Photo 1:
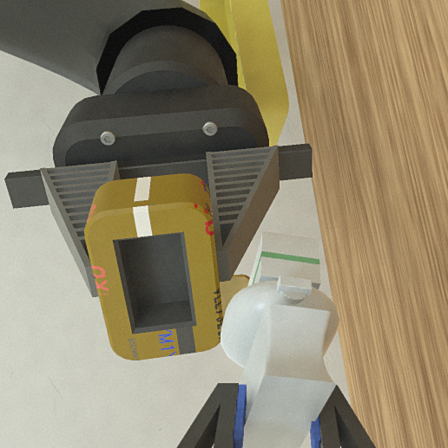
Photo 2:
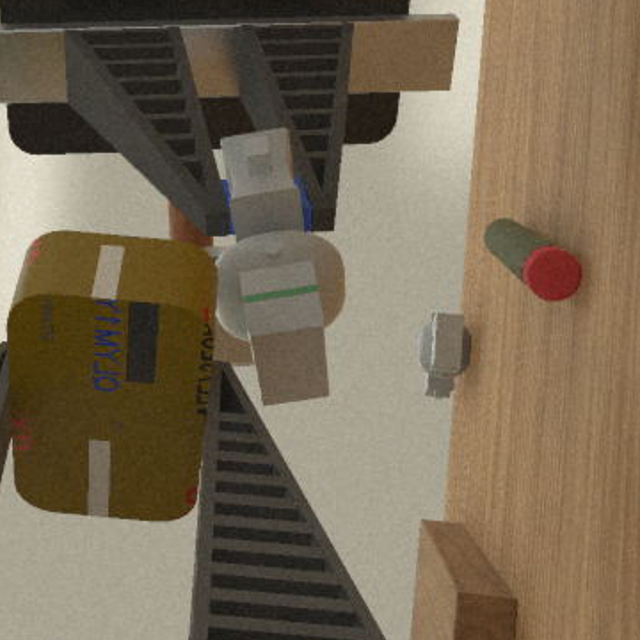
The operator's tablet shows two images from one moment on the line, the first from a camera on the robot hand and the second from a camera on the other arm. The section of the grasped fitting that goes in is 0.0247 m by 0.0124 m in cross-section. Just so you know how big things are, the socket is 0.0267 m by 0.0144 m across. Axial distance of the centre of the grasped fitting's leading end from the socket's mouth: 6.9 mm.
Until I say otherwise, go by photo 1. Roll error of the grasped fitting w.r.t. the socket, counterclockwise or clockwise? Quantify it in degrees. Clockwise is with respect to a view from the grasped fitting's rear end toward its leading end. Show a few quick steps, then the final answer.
Across its leading end, its midline runs from [254, 264] to [303, 271]
Matched to the socket, that would run from [253, 267] to [304, 267]
So it's rolled about 13° clockwise
So: clockwise, 13°

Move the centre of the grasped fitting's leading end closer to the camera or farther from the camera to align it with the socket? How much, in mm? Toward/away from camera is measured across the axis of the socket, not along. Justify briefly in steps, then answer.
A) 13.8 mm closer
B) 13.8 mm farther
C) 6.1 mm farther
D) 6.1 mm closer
Leading end at [279, 267], socket at [157, 285]
Gap along the axis ≈ 6.9 mm
Pushed straight in, it lands at [274, 251]
Its miss has a component of 20.5 px closer to the camera
Scale that way ≈ 3.36 px/mm
Offset = 20.5 / 3.36 = 6.1 mm
So: C

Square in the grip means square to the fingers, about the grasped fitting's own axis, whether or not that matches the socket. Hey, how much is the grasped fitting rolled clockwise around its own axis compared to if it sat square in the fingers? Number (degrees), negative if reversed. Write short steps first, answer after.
Across its leading end, its midline runs from [254, 264] to [303, 271]
Square in the fingers, that would run from [253, 267] to [304, 268]
So it's rolled about 11° clockwise
So: 11

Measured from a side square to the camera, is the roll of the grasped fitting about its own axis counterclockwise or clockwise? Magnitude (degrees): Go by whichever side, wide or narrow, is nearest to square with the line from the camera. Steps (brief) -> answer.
Across its leading end, its midline runs from [254, 264] to [303, 271]
Square to the camera, that would run from [253, 267] to [304, 268]
So it's rolled about 11° clockwise
So: clockwise, 11°

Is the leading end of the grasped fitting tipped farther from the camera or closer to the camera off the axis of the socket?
closer

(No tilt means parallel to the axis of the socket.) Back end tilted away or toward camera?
away

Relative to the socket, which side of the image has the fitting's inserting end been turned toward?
Right
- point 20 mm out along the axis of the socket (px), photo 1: [153, 343]
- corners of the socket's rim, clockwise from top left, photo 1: [117, 242], [180, 235], [192, 323], [135, 330]
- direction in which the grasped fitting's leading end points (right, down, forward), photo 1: [0.02, -0.69, 0.73]
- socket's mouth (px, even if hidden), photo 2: [116, 353]
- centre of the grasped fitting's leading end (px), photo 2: [291, 368]
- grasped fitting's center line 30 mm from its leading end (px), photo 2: [268, 230]
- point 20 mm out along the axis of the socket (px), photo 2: [129, 278]
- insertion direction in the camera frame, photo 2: [-0.06, 0.64, -0.76]
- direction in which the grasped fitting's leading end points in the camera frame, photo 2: [0.09, 0.83, -0.55]
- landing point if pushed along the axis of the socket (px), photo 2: [292, 395]

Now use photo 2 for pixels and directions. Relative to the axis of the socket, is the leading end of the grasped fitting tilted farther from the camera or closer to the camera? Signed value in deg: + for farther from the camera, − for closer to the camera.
16

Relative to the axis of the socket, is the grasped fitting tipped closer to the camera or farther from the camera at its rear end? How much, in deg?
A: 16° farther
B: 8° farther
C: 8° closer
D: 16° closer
D

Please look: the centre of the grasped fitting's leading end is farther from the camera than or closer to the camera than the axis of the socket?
farther

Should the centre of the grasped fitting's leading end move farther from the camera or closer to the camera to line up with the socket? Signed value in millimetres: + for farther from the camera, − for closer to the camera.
-6.5
